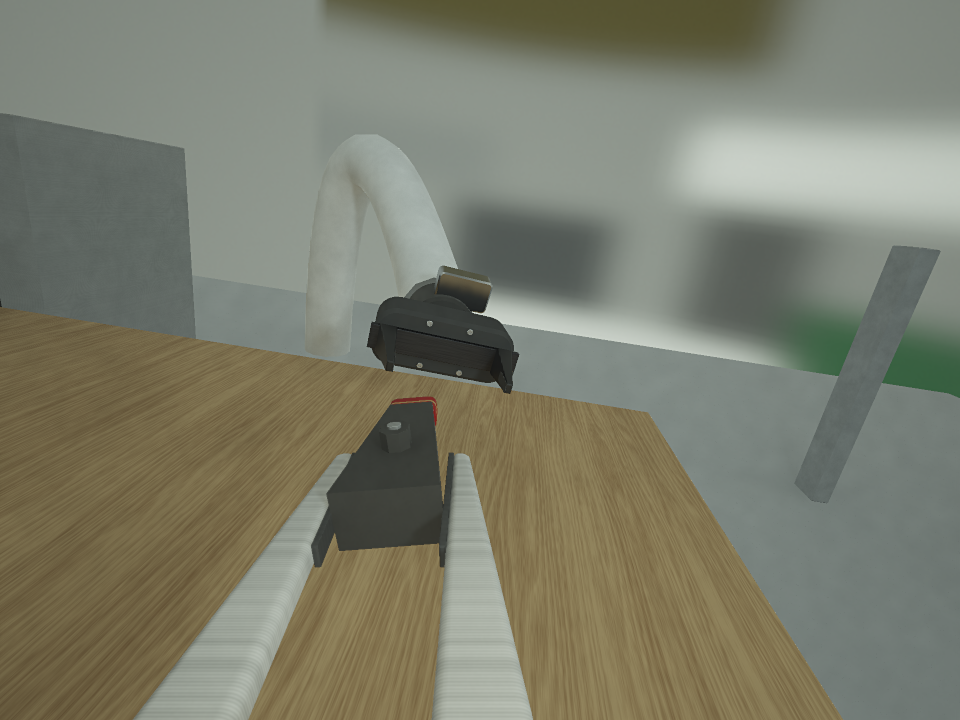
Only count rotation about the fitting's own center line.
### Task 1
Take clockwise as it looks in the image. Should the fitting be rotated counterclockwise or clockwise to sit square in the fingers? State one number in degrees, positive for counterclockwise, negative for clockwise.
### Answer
-4
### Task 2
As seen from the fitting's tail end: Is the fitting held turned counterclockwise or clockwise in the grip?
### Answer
Counterclockwise
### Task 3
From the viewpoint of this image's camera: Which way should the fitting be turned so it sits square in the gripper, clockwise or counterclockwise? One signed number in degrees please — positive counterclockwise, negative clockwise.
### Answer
-4
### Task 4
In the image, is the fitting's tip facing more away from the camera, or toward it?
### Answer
Away
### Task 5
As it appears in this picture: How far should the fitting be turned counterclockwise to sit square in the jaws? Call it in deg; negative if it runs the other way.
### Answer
-4
